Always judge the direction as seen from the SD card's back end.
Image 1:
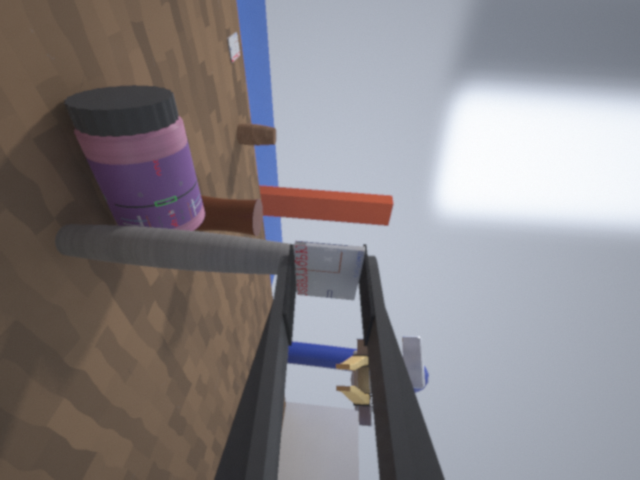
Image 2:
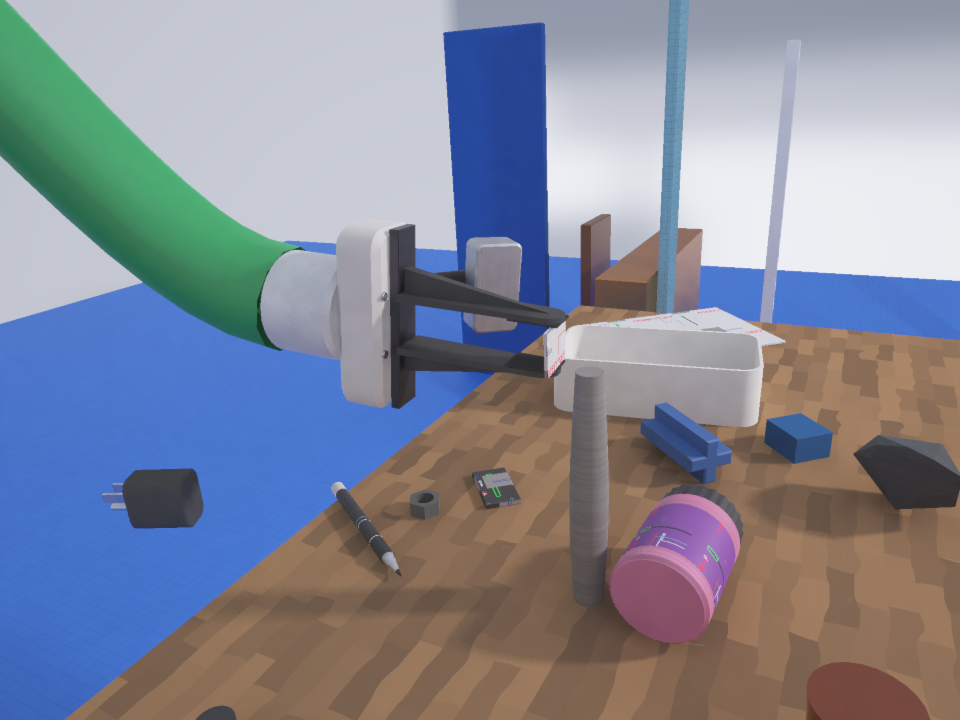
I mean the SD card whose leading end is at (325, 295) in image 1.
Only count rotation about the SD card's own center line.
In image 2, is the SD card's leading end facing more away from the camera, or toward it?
Toward
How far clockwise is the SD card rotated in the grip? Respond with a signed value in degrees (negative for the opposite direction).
4
